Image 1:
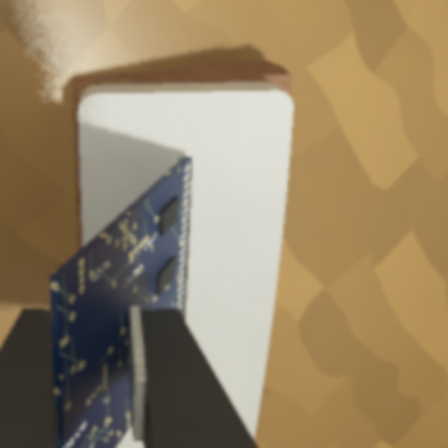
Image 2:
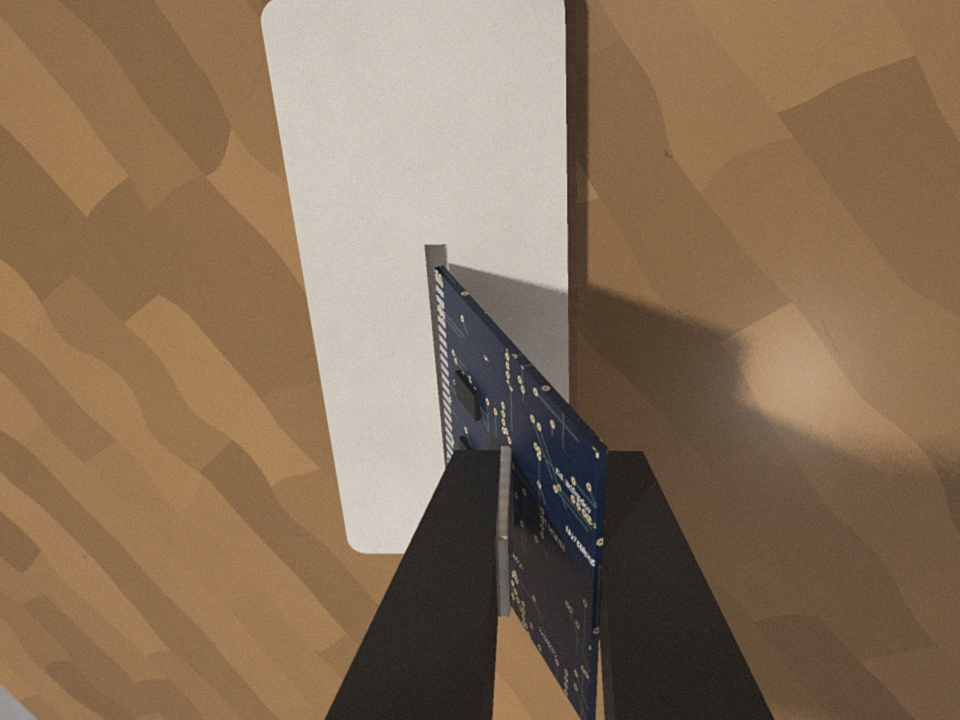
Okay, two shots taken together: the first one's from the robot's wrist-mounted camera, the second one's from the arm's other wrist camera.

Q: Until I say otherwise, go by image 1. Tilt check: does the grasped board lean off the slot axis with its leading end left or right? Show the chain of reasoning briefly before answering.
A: Leading end at [181, 263]
50 mm back along its center line: [80, 390]
If it were straight, that would be at [214, 411]
The difference has a component of 127.9 px left
At about 5.99 px/mm, that's 127.9 / 5.99 = 21.4 mm
Its back end leans asin(21.4 / 50) = 25° that way, so its leading end points right
=> Right

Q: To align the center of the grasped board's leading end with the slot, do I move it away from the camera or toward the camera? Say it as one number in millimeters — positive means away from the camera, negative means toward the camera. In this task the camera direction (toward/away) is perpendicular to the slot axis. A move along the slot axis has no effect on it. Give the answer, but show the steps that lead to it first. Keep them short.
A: Image 1: leading end at [181, 263], slot at [180, 266]
Image 2: leading end at [446, 395], slot at [447, 382]
Let g be the gap along the axis, d the offset away from image 1's camera, and s the offset to the right in image 1
s ≈ 0.5 mm
In image 1 it looks -0.6 mm out along the axis: 0.52 g + 0.85 d = -0.6
In image 2 it looks 2.5 mm out along the axis: 0.54 g - 0.76 d + 0.35 s = 2.5
Solving: g = 1.8 mm, d = -1.8 mm
=> 1.8

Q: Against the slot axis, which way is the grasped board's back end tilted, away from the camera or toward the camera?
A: Toward

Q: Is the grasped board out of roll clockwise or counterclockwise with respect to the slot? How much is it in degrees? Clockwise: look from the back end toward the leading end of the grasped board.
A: Clockwise, 1 deg
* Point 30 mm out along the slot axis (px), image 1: [196, 343]
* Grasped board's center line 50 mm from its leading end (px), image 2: [571, 568]
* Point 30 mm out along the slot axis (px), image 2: [431, 482]
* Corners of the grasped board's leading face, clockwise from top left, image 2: [434, 270], [442, 268], [457, 502], [450, 504]
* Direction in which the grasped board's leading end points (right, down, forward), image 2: [-0.39, -0.48, 0.79]
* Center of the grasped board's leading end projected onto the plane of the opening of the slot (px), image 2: [447, 390]
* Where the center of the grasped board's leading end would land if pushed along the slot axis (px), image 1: [181, 260]
